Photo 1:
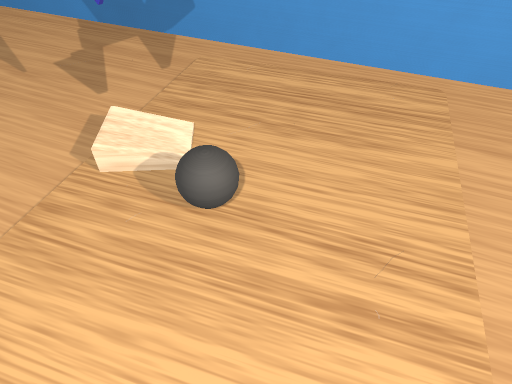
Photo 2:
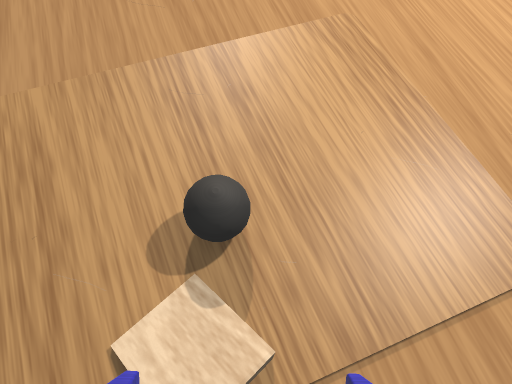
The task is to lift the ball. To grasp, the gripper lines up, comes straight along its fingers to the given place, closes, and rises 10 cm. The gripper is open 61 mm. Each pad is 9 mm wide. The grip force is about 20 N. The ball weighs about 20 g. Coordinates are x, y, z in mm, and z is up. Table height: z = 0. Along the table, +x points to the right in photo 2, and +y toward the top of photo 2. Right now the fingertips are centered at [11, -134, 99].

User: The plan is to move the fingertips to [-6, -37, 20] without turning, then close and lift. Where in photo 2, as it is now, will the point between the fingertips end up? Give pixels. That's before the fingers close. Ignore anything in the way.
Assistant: [215, 216]

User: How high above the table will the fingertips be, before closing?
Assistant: 20 mm

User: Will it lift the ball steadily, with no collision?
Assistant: Yes
